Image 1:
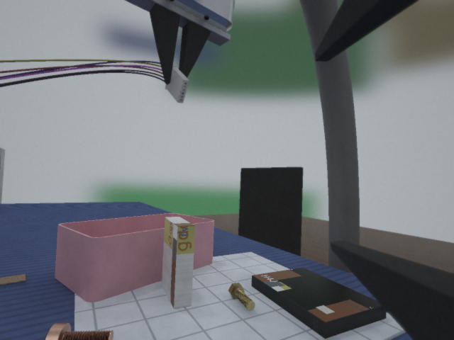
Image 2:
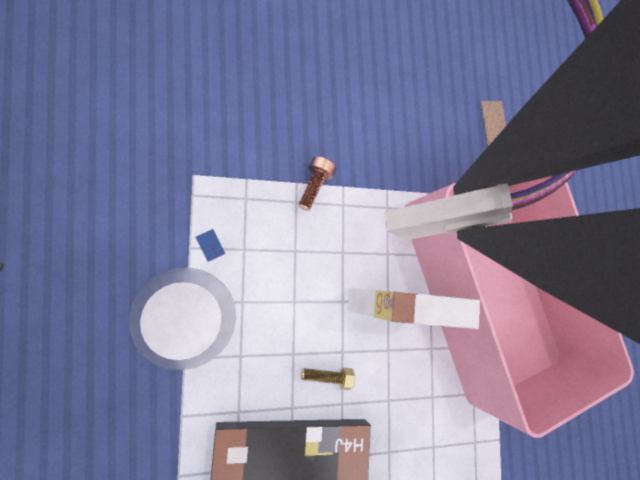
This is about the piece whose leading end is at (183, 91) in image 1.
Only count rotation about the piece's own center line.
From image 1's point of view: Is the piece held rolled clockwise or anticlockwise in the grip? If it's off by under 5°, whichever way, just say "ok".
anticlockwise
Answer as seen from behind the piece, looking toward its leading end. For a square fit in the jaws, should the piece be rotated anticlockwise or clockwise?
anticlockwise
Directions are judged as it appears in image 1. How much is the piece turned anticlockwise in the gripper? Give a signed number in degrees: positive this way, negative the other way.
7
